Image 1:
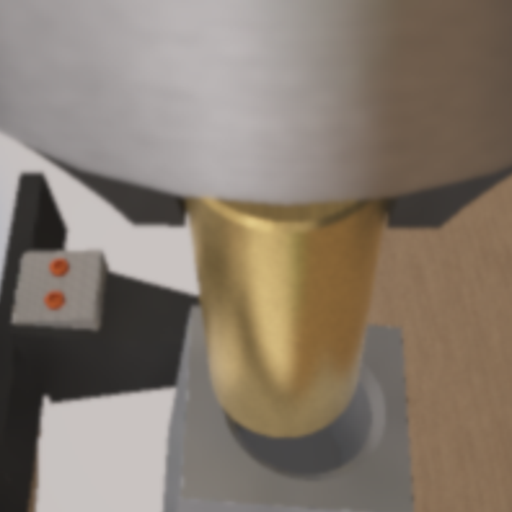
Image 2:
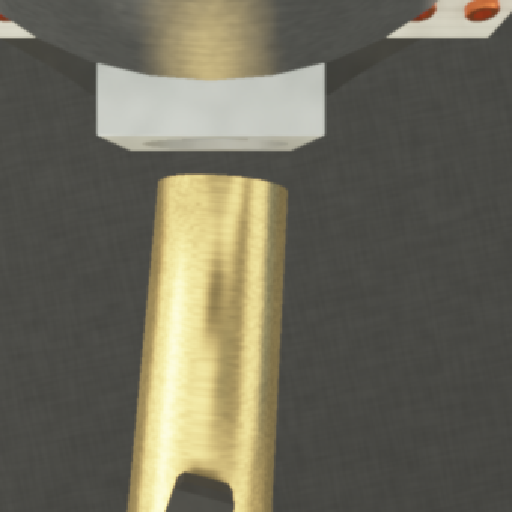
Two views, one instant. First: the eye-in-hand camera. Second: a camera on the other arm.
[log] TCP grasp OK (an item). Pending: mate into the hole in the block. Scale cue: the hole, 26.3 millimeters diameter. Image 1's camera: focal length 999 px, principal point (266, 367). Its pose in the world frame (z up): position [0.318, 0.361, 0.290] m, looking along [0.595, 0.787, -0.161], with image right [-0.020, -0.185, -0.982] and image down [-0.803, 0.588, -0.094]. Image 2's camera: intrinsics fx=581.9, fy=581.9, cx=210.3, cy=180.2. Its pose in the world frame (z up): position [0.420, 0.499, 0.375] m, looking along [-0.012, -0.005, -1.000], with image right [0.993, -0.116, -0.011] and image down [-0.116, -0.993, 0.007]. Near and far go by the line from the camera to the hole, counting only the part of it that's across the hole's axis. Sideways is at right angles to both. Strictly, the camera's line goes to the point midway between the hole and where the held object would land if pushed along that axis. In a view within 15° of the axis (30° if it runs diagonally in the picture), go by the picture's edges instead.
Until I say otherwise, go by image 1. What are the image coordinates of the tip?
(284, 368)

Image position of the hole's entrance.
(304, 403)

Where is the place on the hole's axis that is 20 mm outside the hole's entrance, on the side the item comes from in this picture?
(329, 347)

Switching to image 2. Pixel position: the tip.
(222, 188)

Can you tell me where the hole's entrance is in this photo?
(214, 144)

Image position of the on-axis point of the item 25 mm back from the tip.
(213, 316)

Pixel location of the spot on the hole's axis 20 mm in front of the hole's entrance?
(214, 240)

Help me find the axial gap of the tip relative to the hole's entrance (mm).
9.2 mm

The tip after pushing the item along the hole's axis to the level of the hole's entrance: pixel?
(222, 142)

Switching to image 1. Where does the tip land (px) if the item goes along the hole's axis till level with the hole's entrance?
(275, 393)

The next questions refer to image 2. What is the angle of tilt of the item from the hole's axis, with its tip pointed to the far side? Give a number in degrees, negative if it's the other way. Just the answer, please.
10

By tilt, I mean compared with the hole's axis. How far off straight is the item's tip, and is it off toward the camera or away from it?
10°, away from the camera

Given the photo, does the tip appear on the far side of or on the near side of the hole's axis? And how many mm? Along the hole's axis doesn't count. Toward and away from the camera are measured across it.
near side, 5.5 mm

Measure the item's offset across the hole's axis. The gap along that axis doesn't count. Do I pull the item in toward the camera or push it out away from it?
Push it out away from the camera, 5.5 mm.

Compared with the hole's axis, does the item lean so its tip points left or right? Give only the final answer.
right

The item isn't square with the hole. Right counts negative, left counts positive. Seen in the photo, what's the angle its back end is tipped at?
4°

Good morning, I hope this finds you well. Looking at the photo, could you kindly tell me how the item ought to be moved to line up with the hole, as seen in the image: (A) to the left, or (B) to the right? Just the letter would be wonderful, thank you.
A

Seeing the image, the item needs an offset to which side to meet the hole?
The left
